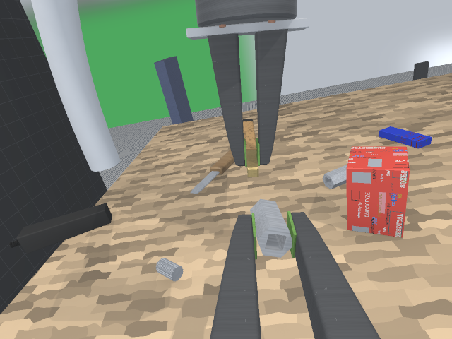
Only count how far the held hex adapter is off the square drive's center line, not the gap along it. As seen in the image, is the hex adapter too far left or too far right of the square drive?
Too far right
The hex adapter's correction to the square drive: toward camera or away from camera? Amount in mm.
Toward camera, 1.6 mm.
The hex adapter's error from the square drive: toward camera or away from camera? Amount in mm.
Away from camera, 1.6 mm.
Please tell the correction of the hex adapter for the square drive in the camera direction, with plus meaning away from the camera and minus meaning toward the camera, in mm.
-1.6 mm
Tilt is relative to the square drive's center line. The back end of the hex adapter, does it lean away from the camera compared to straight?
No
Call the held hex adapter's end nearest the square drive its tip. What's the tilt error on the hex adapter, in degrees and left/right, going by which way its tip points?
5° left
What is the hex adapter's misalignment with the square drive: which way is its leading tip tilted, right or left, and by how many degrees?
Left, 5 degrees
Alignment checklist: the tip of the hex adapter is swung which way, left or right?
left
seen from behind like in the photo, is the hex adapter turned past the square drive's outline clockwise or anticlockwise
clockwise
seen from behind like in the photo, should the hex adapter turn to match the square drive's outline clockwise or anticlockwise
anticlockwise
